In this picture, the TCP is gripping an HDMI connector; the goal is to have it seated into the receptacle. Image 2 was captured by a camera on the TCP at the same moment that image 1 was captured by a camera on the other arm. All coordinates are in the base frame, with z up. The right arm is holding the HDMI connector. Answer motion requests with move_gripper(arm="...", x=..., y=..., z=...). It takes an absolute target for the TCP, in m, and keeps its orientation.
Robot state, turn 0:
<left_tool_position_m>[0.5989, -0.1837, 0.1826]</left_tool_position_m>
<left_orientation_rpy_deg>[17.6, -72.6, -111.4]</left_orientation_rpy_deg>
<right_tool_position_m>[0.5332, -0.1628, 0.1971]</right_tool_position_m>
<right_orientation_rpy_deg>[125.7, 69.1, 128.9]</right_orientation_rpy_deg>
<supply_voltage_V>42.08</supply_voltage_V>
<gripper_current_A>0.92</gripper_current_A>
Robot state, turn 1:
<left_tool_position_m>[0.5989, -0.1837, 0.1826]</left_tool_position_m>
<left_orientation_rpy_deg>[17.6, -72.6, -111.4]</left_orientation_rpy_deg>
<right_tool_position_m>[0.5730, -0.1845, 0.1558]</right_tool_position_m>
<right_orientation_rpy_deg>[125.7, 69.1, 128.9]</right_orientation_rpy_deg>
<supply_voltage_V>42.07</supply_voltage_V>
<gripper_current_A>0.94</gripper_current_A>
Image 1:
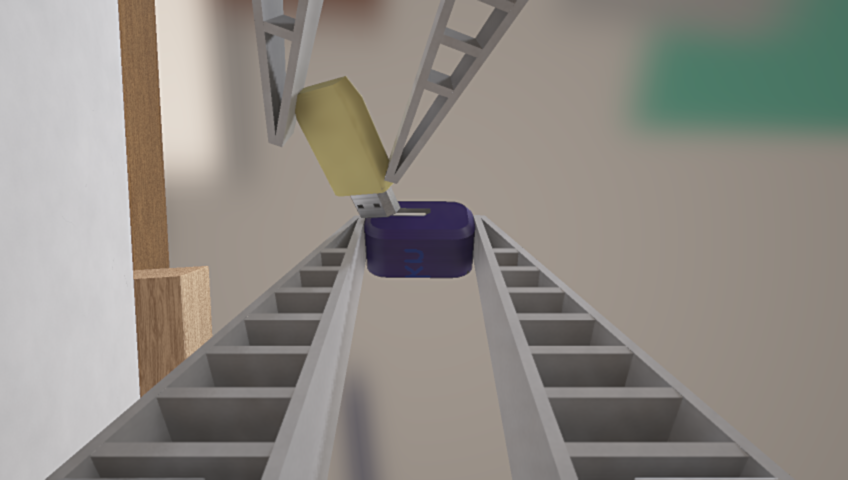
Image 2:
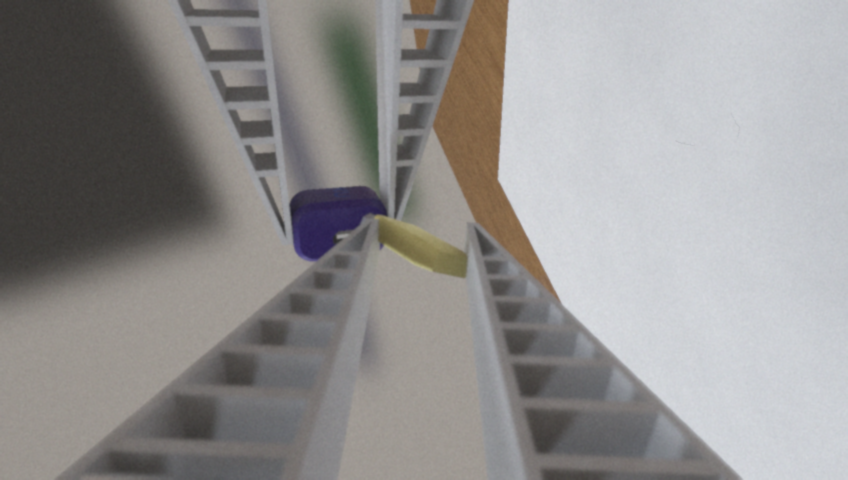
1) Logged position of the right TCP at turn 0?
[0.5332, -0.1628, 0.1971]
